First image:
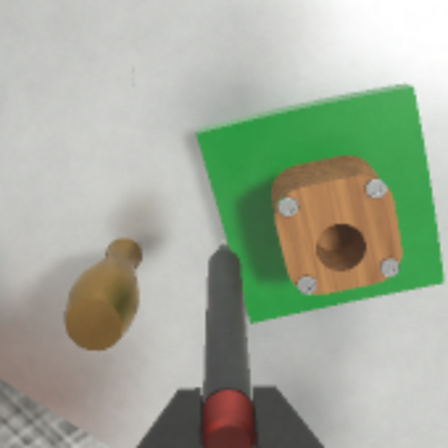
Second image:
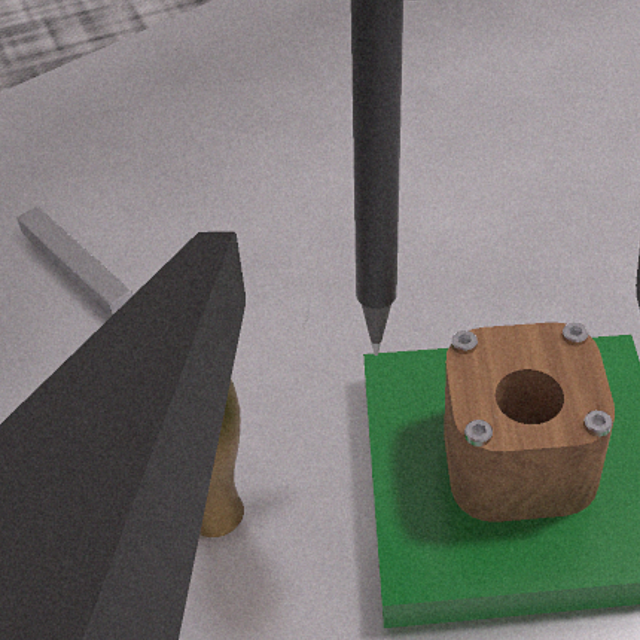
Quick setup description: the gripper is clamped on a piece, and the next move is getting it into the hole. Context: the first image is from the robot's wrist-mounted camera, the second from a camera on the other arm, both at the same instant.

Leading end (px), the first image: (223, 242)
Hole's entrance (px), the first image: (341, 247)
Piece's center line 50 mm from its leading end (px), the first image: (225, 299)
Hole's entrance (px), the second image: (529, 396)
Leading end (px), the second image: (376, 354)
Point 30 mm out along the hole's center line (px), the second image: (539, 318)
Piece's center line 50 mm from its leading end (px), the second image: (376, 208)
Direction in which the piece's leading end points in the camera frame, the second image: [-0.04, 0.68, 0.73]
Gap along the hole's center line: 5 mm
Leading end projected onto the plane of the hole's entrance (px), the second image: (376, 367)
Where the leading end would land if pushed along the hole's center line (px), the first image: (224, 237)
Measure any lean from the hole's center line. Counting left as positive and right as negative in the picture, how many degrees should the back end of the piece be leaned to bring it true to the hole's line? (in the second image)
2°
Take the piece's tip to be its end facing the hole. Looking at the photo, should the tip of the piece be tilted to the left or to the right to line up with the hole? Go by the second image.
To the right.
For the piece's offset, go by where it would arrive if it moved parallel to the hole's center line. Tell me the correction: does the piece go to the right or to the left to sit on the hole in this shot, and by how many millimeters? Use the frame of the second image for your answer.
To the right, 40 millimeters
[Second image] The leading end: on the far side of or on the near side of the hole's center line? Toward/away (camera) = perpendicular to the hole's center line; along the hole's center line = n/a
Far side
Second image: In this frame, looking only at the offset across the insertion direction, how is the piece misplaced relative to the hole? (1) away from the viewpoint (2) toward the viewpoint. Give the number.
1
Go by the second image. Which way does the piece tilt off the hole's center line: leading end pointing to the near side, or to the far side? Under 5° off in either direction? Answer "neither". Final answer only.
neither
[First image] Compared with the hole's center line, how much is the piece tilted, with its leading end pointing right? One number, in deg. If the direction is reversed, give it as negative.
-2
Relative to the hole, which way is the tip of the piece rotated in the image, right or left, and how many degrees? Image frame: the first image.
Left, 2 degrees
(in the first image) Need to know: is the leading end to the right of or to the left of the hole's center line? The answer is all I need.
Left
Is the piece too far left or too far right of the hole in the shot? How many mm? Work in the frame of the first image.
Left, 39 mm
